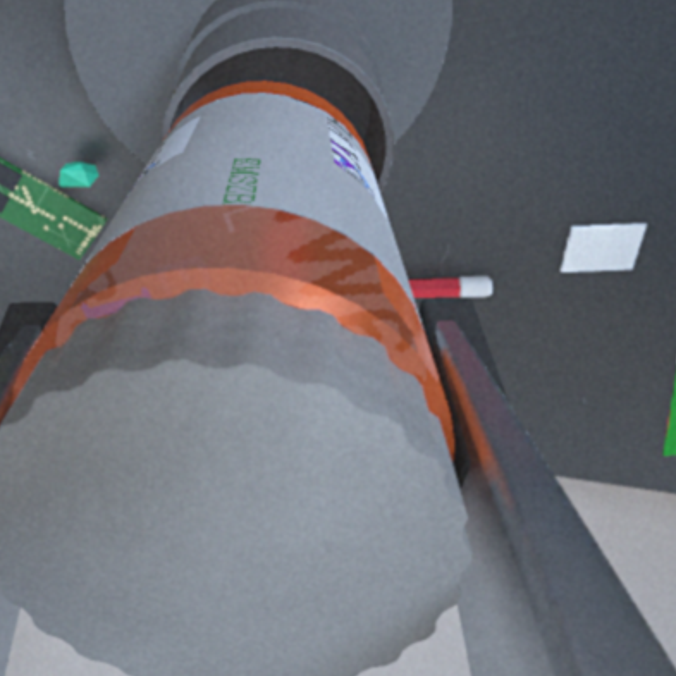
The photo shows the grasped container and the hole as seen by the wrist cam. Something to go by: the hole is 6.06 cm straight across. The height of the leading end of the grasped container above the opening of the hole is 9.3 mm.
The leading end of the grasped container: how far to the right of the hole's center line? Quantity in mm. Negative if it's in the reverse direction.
-4

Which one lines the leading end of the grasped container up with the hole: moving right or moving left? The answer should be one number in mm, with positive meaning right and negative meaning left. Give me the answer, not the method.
4

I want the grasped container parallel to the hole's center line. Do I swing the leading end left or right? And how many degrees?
2° left

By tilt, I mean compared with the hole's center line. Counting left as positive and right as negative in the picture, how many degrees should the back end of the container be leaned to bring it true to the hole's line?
-2°

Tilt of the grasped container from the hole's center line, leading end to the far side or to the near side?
Far side

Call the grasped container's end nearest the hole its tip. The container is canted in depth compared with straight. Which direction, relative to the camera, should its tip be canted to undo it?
Toward the camera

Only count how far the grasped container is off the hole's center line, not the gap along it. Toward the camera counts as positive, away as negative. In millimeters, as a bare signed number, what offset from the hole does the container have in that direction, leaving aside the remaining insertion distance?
-5
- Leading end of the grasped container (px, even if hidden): [262, 187]
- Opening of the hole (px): [276, 155]
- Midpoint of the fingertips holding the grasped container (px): [239, 331]
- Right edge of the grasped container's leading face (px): [362, 190]
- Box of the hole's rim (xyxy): [168, 46, 385, 245]
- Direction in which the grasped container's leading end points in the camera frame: [0.07, -0.44, 0.89]
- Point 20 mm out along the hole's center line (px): [275, 190]
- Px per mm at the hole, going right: 3.6
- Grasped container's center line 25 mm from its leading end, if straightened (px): [260, 238]
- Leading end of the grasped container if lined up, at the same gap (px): [276, 171]
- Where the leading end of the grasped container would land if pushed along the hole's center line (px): [263, 171]
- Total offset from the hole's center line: 6 mm
